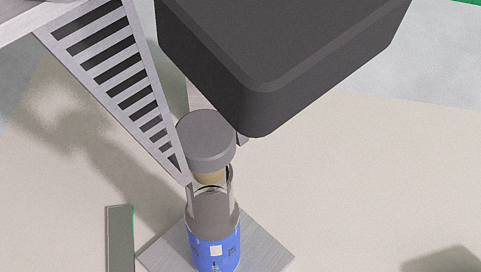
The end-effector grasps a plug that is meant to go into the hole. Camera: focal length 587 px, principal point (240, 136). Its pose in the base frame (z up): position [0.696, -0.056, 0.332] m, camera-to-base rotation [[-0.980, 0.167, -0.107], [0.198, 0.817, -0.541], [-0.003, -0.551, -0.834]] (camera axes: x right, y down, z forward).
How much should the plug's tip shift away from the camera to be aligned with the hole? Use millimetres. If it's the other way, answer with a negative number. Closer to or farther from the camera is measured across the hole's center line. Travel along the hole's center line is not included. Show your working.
Tip at (208, 171), hole at (208, 173)
Gap along the axis ≈ 1.7 mm
Pushed straight in, it lands at (208, 173)
Its miss has a component of 0.1 px toward the camera
Scale that way ≈ 1.94 px/mm
Offset = 0.1 / 1.94 = 0.1 mm
So: +0.1
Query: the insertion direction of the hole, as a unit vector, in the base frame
[0.00, 0.00, -1.00]
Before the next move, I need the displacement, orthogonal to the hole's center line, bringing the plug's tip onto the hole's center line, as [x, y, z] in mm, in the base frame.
[0.1, -0.1, 0.0]
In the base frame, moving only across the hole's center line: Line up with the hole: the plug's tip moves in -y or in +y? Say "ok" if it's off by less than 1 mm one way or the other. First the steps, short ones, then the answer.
Move right ≈ -0.1 mm, along [-1.00, 0.08, 0.00]
Move away from the camera ≈ 0.1 mm, along [-0.08, -1.00, 0.00]
y: -0.1 × 0.08 + 0.1 × -1.0 = -0.1 mm
So: ok
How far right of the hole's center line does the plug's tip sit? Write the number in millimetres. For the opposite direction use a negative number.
+0.1
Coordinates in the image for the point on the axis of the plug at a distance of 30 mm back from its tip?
(204, 133)
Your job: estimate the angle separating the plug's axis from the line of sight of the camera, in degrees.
30°
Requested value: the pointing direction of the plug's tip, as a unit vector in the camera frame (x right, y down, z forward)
[0.00, 0.55, 0.83]
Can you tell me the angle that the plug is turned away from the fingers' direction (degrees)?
15°
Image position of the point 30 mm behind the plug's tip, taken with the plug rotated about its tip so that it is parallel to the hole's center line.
(204, 133)
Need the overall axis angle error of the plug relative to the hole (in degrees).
0°
